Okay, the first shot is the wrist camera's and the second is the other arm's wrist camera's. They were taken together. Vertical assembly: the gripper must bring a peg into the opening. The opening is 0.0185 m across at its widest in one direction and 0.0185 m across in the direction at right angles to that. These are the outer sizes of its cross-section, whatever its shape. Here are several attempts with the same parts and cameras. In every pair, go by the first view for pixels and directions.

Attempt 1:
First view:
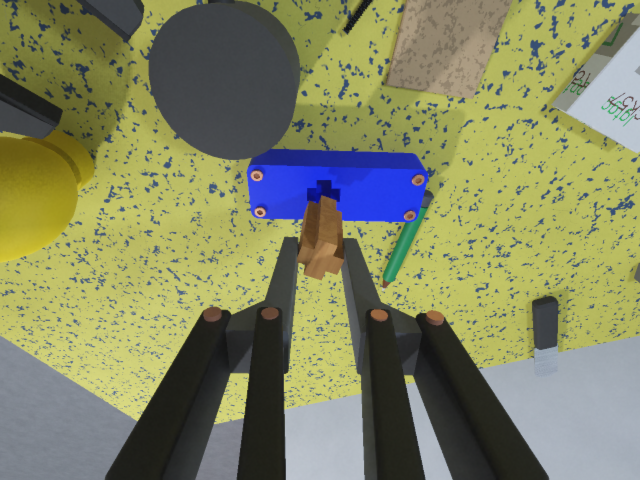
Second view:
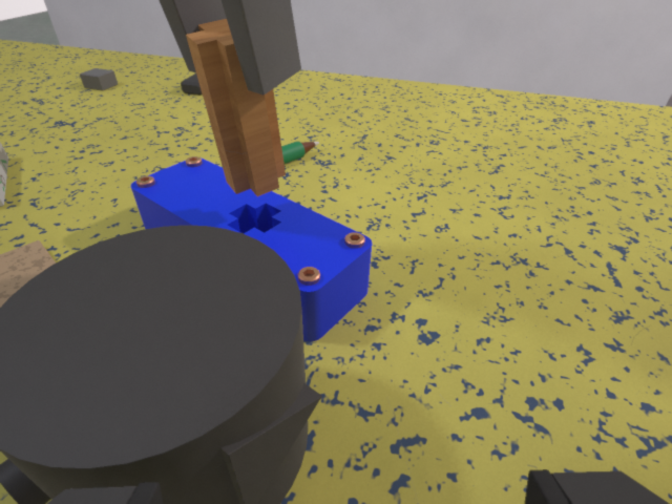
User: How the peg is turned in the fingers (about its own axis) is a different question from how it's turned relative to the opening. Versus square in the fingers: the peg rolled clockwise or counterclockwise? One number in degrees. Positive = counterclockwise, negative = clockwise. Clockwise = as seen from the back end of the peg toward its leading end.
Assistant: -18

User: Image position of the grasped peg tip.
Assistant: (322, 212)

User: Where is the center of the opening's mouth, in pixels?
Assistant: (323, 195)

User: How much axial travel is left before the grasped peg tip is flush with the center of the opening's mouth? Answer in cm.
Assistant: 1.50 cm

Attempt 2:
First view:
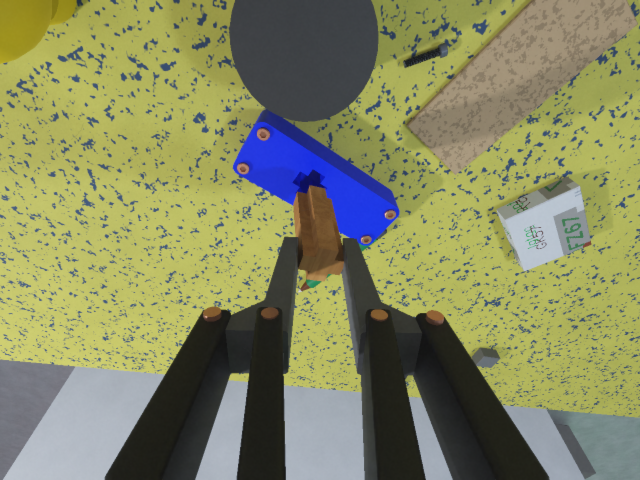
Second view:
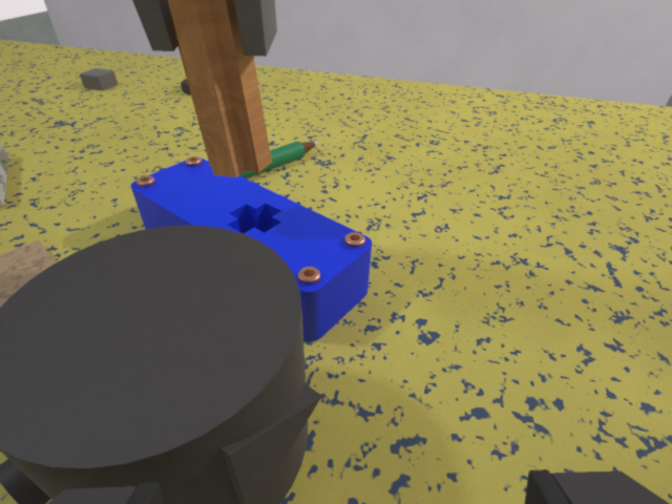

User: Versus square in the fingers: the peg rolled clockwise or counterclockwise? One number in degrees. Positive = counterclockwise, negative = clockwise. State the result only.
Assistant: -16

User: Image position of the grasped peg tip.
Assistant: (312, 201)

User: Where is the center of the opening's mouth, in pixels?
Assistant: (310, 185)

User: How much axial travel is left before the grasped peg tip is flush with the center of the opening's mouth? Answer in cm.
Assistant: 2.18 cm
